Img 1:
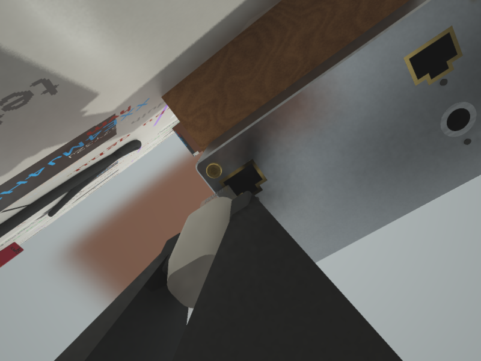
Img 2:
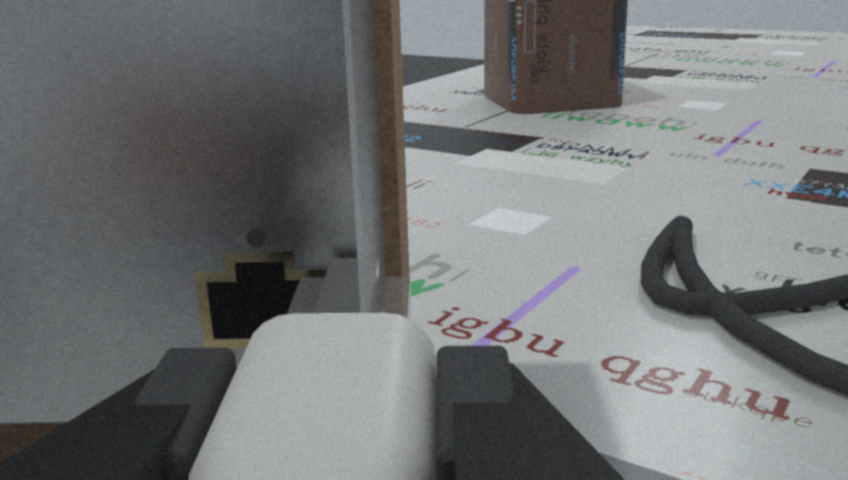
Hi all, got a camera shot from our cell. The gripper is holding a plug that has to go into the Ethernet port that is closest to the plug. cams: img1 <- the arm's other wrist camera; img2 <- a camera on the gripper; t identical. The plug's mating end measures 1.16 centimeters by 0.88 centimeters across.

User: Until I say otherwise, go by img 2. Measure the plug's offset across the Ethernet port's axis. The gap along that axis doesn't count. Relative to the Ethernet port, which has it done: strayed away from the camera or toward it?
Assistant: toward
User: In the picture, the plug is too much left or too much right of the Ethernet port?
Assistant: Too much right
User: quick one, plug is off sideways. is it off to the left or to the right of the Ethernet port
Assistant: to the right
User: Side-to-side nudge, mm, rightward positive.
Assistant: -9.4 mm
